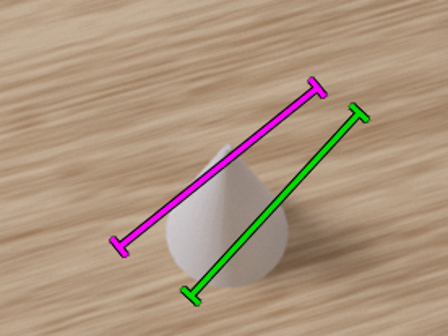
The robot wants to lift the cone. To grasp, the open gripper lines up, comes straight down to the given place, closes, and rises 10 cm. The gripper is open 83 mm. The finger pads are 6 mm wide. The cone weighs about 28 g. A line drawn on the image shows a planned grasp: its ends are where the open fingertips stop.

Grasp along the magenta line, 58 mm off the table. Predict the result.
It's held firmly, and lifts cleanly.
